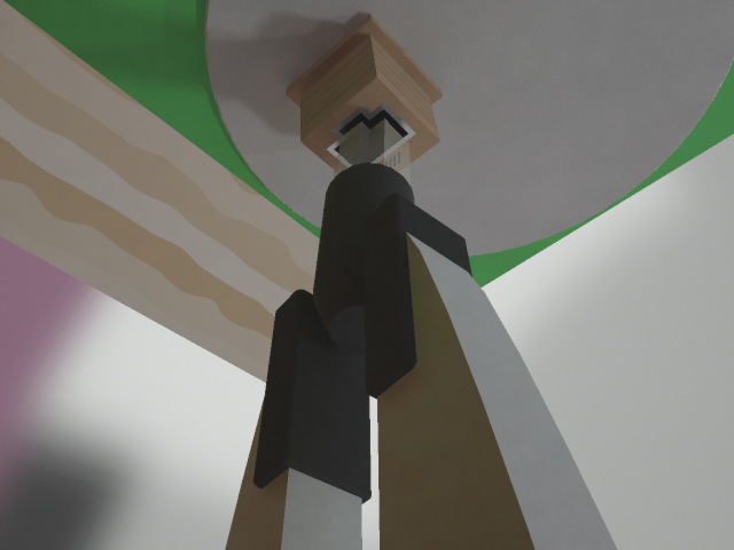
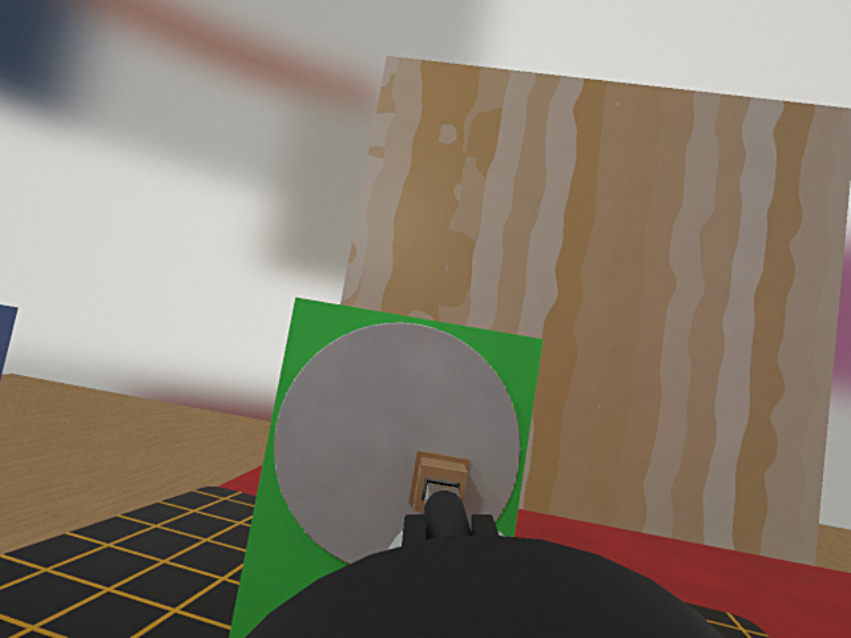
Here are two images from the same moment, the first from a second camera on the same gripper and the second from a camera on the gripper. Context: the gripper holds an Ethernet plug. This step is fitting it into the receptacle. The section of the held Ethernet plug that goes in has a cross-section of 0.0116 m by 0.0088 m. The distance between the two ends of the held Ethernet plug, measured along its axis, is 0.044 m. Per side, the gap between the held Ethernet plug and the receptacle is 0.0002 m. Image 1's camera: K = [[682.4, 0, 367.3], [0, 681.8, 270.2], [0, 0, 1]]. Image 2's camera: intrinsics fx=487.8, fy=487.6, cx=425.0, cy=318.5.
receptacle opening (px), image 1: [371, 141]
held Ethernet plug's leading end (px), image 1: [372, 149]
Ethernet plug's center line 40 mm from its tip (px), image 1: [364, 307]
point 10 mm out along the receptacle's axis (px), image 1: [375, 174]
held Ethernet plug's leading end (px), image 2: [441, 493]
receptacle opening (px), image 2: [440, 491]
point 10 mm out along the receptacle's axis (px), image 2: [442, 498]
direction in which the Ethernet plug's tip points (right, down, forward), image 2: [-0.03, -0.02, 1.00]
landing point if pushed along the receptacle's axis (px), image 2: [440, 491]
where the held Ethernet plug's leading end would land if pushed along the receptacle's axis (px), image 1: [371, 141]

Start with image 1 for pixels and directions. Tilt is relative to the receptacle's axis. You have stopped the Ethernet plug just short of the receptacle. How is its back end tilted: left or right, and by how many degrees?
Left, 5°

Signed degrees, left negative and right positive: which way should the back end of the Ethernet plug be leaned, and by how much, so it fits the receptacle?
+5°

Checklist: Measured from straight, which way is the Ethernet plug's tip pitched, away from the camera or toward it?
The tip is pitched 4° away from the camera.
